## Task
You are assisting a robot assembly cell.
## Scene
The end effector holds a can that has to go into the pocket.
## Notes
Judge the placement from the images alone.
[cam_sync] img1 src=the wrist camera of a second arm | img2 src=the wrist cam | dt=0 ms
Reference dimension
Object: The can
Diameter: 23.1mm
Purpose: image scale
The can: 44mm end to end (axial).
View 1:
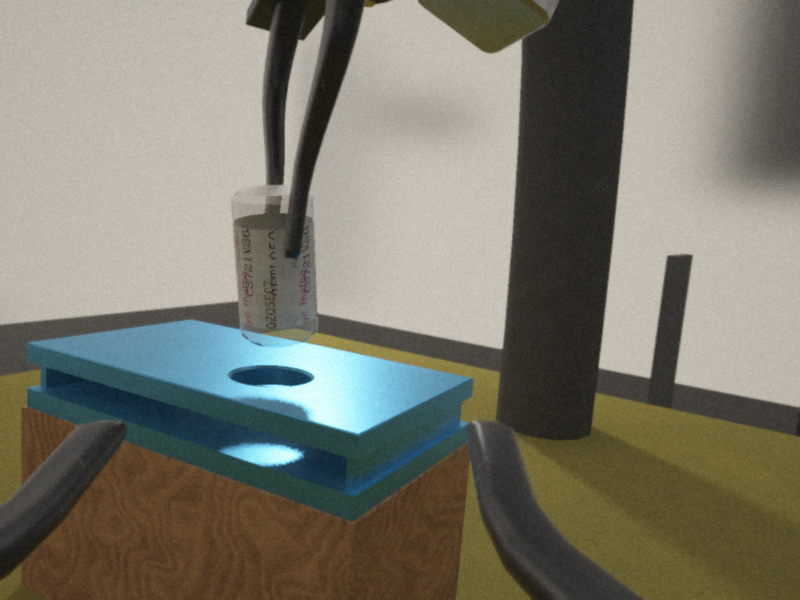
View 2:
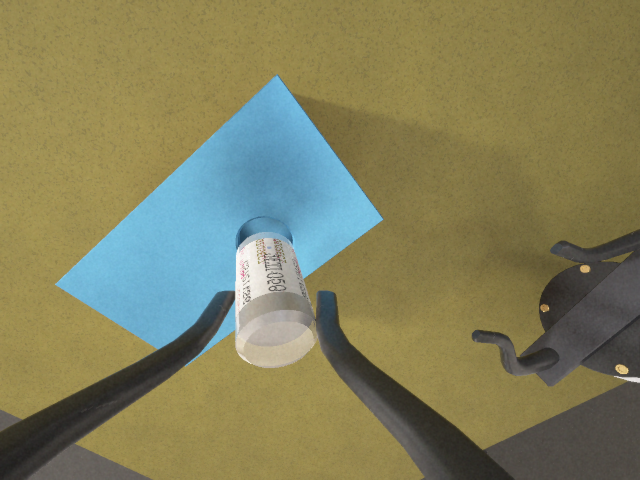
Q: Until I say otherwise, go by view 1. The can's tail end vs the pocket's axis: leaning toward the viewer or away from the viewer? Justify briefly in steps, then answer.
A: If it were straight, the can would be seen about 78° from end-on
It's seen about 68° from end-on
Its tail end leans 78 - 68 = 10° toward the viewer, so its leading end points away from the viewer
Answer: Toward
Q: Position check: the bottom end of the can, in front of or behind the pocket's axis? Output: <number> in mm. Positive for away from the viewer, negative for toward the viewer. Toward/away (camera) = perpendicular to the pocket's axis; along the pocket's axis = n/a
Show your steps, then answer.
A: View 1: leading end at (279, 335), pocket at (271, 375)
View 2: leading end at (265, 253), pocket at (265, 244)
Let g be the gap along the axis, d the offset away from view 1's camera, and s the offset to the right in view 1
s ≈ 1.8 mm
In view 1 it looks 12.3 mm out along the axis: 0.97 g + 0.26 d = 12.3
In view 2 it looks 0.8 mm across the axis (right is positive): -1.0 d - 0.03 s = 0.8
Solving: g = 12.9 mm, d = -0.9 mm
Answer: -0.9
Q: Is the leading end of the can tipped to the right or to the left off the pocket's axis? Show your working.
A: Leading end at (279, 335)
30 mm back along its center line: (274, 239)
If it were straight, that would be at (285, 237)
The difference has a component of 10.6 px to the left
At about 3.45 px/mm, that's 10.6 / 3.45 = 3.1 mm
Its tail end leans asin(3.1 / 30) = 6° that way, so its leading end points to the right
Answer: Right
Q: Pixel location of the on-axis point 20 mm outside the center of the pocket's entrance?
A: (275, 311)
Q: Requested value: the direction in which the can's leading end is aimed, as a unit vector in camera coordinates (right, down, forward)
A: [-0.01, 0.95, 0.33]
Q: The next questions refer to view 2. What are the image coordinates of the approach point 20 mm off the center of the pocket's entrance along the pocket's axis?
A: (261, 266)
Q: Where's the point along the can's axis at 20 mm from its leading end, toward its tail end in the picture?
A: (270, 286)
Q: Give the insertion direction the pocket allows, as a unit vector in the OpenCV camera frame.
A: [-0.10, -0.41, 0.91]
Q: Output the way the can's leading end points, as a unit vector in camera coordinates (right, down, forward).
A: [-0.25, -0.52, 0.82]
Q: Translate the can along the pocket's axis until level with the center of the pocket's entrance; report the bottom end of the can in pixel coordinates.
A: (268, 240)
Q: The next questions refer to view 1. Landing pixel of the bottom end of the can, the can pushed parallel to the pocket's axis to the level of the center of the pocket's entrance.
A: (277, 376)
